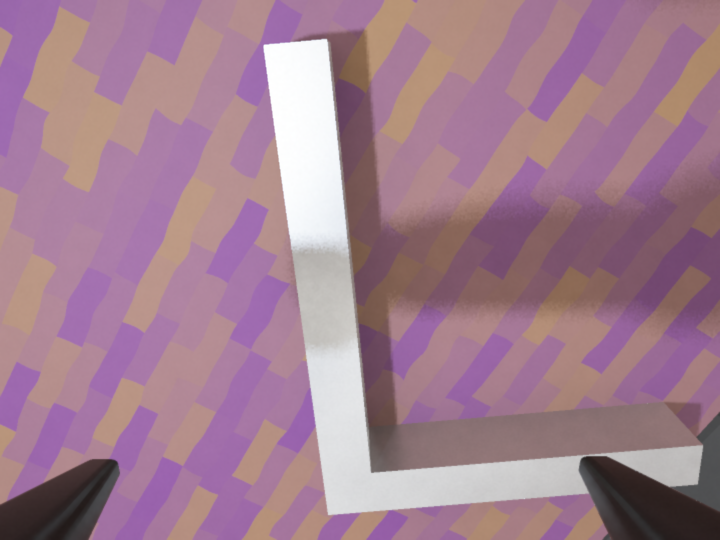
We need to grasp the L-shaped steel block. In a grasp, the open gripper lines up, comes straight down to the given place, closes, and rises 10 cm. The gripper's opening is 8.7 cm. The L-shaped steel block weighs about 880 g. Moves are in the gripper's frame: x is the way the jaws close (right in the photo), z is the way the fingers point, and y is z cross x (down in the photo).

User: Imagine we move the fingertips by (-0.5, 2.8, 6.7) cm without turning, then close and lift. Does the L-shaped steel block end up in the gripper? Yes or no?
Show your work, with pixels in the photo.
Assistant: Open fingertips: (197, 399) and (472, 398)
Their height above the table: 2.8 cm
Way in: clear.
Between the pads: nothing. They close 0.3 cm short of it.
Answer: No
